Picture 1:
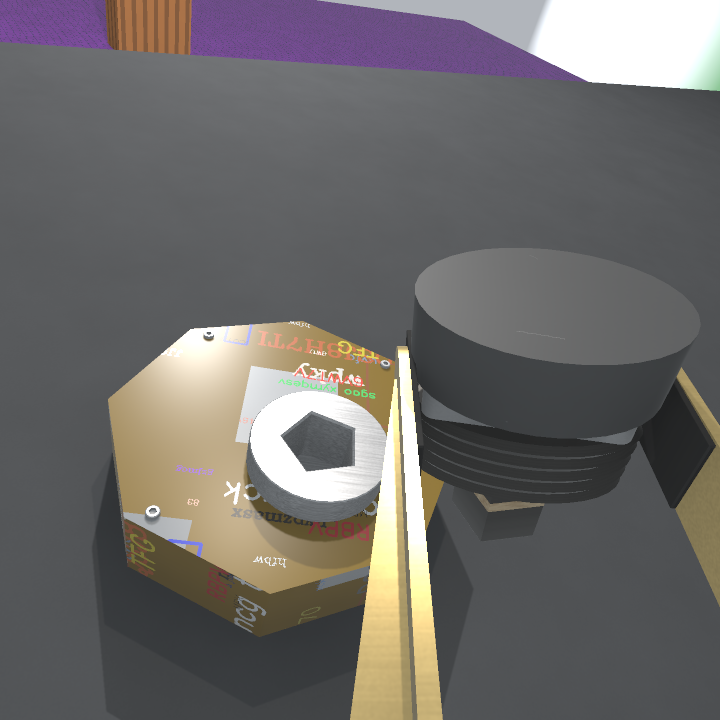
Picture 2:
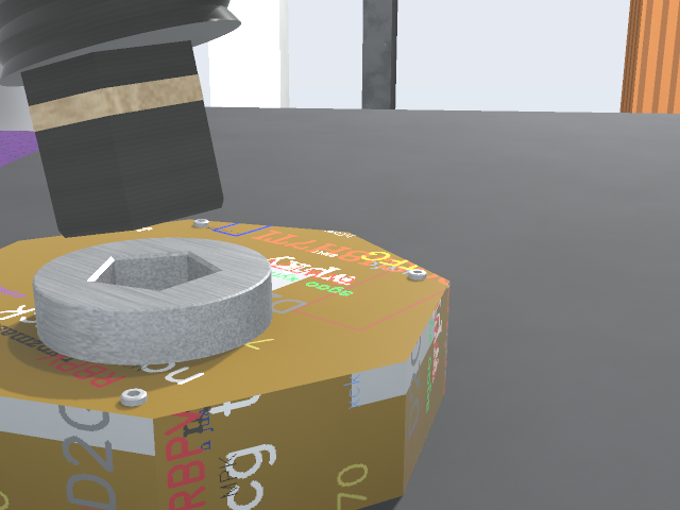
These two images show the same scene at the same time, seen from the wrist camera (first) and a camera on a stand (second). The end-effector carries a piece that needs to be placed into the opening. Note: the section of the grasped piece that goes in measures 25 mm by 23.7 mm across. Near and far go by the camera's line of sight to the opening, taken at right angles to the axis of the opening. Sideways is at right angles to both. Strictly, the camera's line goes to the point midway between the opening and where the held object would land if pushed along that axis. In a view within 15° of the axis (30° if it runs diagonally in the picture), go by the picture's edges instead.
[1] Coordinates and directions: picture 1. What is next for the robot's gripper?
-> Swing the piece's back end 12° to the right and 6° further from the camera, pivoting on its leading end. Twist it 11° anticlockwise, as seen from its back end. Move the piece 62 mm to the left and 21 mm further from the camera. Then push it straight in.
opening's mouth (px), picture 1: x=321, y=441
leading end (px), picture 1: x=495, y=509
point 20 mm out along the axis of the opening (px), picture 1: x=332, y=404
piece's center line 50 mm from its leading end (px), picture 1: x=526, y=392
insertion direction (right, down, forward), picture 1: [-0.23, 0.73, 0.64]
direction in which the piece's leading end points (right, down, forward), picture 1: [0.00, 0.74, 0.67]
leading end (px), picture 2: x=147, y=219
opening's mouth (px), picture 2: x=154, y=269
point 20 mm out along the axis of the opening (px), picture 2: x=149, y=183
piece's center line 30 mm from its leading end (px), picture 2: x=103, y=22
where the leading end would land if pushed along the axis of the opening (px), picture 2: x=157, y=389
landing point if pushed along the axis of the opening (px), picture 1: x=463, y=557
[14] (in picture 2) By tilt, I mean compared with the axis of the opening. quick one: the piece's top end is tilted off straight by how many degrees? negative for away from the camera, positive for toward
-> -10°
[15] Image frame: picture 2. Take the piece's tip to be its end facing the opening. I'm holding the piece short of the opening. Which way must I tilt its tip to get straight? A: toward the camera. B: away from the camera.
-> B
